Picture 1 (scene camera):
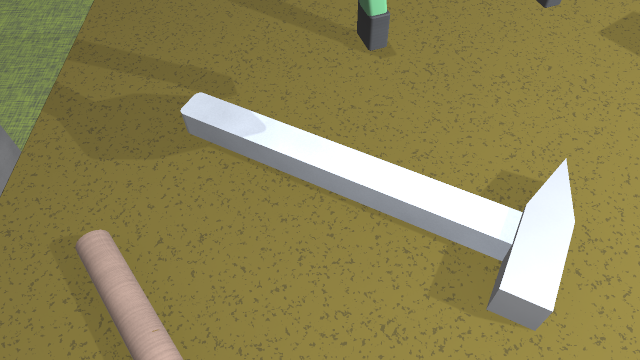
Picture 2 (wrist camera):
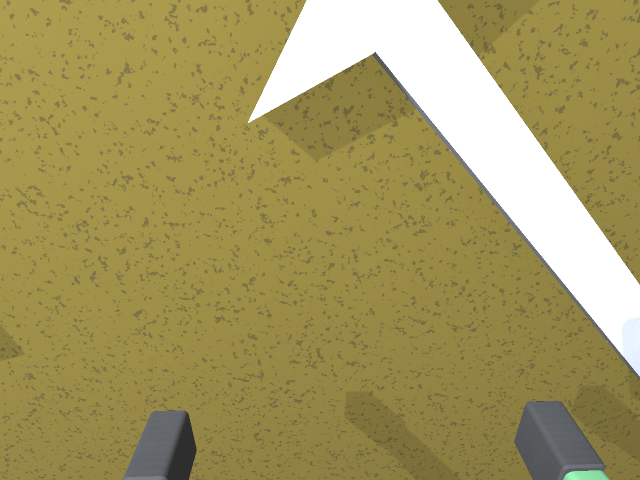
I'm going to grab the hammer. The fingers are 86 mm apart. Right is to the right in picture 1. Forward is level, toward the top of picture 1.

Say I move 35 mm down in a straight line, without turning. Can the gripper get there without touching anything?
Yes
